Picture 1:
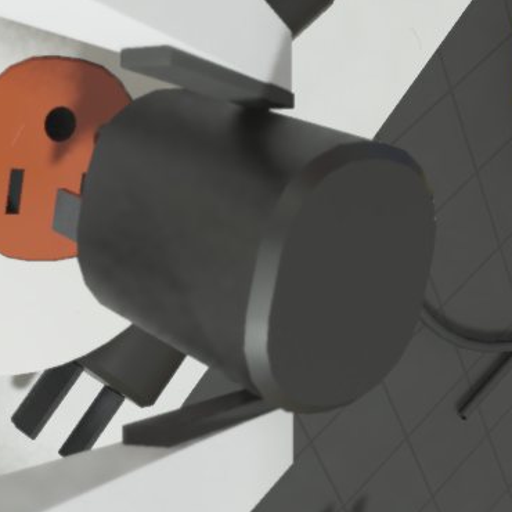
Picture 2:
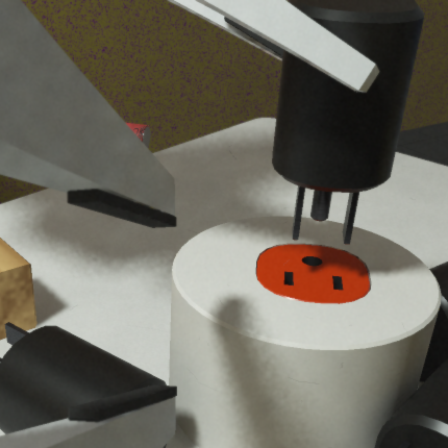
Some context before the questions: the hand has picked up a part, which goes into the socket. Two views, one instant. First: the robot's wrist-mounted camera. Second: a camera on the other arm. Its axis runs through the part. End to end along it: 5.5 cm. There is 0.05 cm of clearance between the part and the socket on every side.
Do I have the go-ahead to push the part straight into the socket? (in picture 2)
Yes. It's lined up and straight, so guide it straight in.
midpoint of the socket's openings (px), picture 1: [55, 161]
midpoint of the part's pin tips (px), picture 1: [99, 176]
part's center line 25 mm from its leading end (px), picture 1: [199, 218]
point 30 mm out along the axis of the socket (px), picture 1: [165, 203]
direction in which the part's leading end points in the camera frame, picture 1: [-0.65, -0.28, 0.71]
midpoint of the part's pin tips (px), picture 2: [319, 228]
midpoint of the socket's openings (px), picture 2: [312, 271]
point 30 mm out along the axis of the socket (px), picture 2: [329, 164]
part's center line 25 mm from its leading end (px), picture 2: [334, 134]
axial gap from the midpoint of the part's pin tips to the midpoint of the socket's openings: 12.8 mm
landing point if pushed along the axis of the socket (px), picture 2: [313, 270]
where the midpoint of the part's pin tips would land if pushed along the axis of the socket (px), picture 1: [56, 159]
